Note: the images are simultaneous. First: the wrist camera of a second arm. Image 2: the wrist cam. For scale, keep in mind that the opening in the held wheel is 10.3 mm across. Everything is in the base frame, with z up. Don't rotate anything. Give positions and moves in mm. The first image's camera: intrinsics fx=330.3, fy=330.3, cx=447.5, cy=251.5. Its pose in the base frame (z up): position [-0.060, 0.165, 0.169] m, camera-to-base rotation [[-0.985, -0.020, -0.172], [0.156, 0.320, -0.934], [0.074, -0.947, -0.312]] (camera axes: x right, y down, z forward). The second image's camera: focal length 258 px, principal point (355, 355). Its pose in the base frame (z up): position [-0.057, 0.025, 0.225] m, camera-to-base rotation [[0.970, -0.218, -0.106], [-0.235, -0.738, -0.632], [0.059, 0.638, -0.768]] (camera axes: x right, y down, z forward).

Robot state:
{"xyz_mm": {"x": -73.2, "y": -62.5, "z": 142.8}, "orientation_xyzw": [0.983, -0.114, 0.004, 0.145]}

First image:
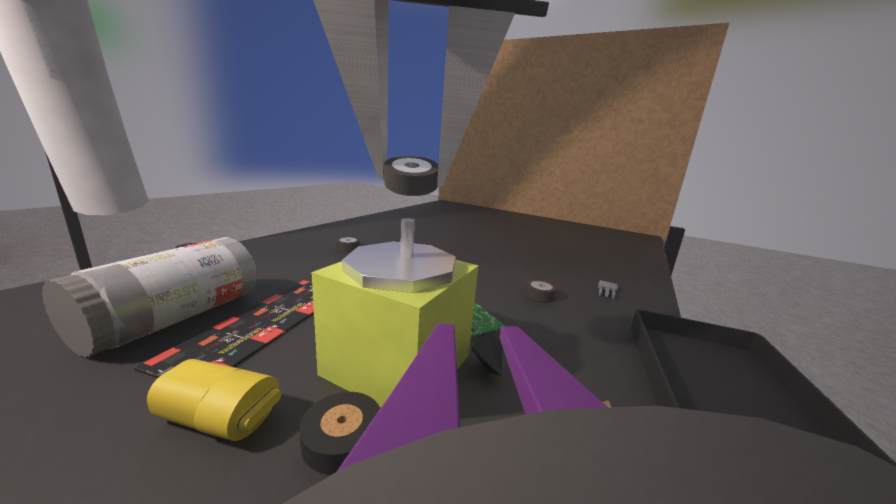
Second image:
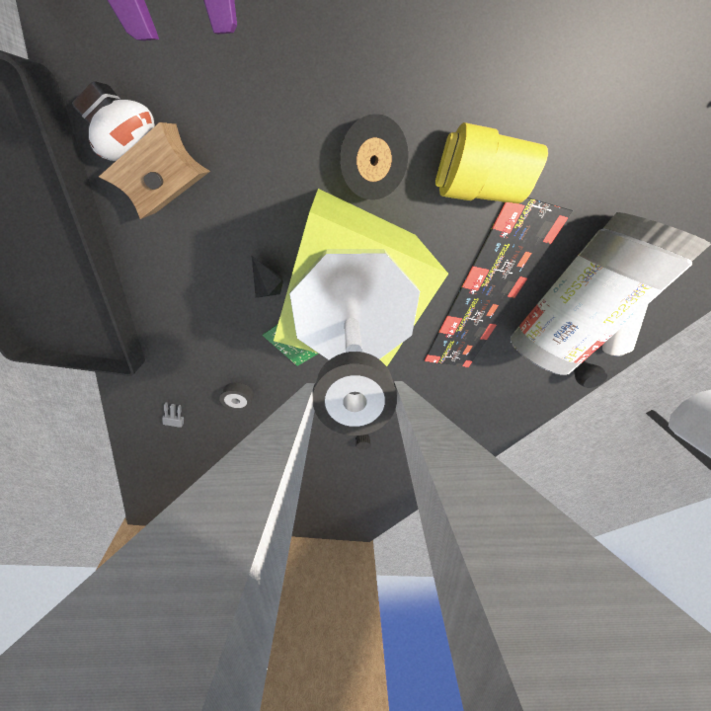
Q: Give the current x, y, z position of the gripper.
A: {"x": -73.2, "y": -62.5, "z": 142.8}
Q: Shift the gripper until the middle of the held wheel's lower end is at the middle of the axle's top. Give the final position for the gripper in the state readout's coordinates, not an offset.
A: {"x": -71.7, "y": -60.8, "z": 118.9}
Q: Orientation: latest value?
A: [0.983, -0.114, 0.004, 0.145]
